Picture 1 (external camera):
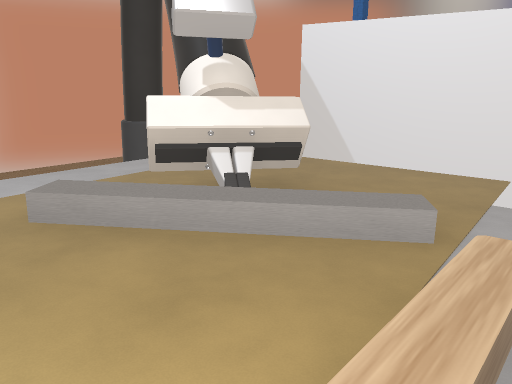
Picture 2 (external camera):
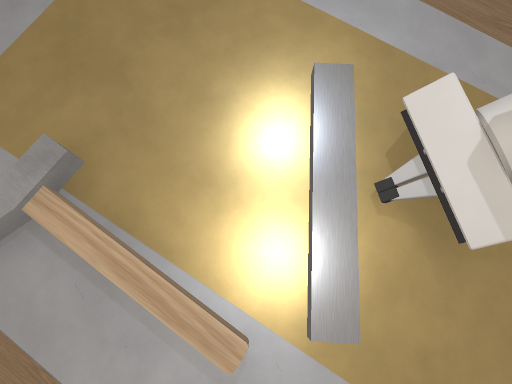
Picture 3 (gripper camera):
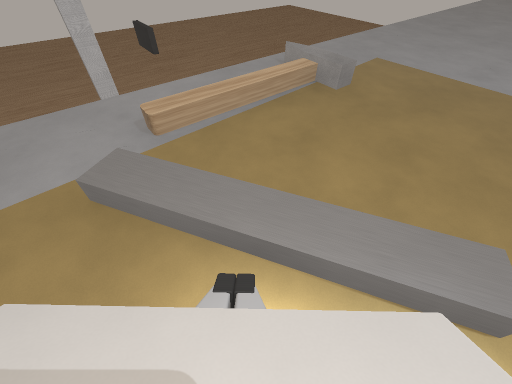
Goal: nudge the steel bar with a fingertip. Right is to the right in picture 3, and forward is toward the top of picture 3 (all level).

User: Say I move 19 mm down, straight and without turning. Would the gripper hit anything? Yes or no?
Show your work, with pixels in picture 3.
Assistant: Path of the gripper's tip: (236, 287) to (237, 300)
Height above the table: 9 mm to -10 mm
After 3 mm, a finger hits the table at (239, 303).
Answer: Yes

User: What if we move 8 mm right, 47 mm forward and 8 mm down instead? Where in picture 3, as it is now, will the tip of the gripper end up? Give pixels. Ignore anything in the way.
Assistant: (252, 223)
